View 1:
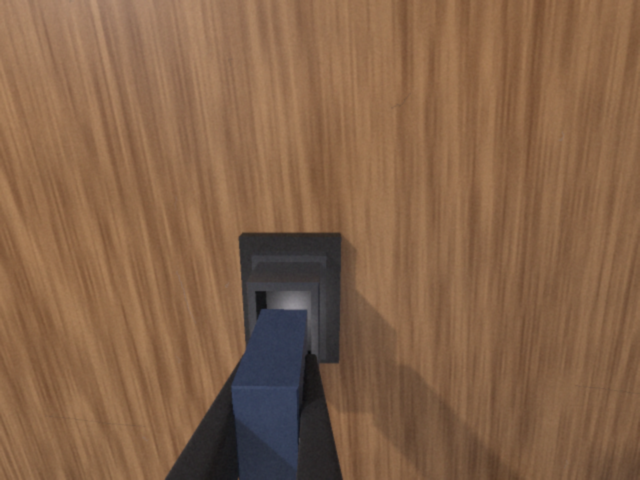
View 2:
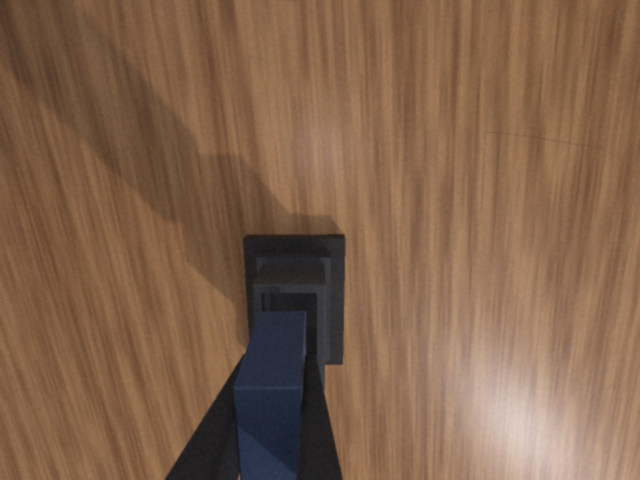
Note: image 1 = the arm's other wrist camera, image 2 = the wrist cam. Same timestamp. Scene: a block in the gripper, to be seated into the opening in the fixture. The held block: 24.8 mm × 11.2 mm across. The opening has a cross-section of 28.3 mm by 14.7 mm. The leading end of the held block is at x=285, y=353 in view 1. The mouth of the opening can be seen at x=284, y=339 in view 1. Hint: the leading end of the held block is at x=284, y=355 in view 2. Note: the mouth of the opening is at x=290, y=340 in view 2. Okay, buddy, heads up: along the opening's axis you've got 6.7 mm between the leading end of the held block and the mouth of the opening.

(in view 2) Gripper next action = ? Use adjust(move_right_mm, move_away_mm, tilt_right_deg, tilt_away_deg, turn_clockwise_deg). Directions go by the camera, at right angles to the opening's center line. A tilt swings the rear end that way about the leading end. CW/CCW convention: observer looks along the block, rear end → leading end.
adjust(1.0, -0.3, -1, 0, 0)
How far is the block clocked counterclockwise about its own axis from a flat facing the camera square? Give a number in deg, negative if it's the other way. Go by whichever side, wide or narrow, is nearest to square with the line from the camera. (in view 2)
+9
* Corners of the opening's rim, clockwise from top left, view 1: x=255, y=291, x=310, y=291, x=311, y=383, x=260, y=383
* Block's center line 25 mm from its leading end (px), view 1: x=270, y=433
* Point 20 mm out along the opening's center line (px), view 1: x=274, y=389
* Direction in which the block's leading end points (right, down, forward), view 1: [0.01, -0.26, 0.96]
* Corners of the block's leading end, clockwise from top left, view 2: x=259, y=310, x=305, y=310, x=306, y=396, x=264, y=396
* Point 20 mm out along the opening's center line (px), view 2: x=282, y=390
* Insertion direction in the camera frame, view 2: [0.00, -0.25, 0.97]
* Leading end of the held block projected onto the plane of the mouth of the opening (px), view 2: x=286, y=341
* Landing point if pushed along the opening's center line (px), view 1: x=288, y=338
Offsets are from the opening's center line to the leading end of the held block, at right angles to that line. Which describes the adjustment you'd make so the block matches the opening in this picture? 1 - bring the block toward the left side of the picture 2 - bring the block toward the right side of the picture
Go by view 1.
1
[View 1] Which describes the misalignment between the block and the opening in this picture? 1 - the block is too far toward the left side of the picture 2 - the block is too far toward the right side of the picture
2
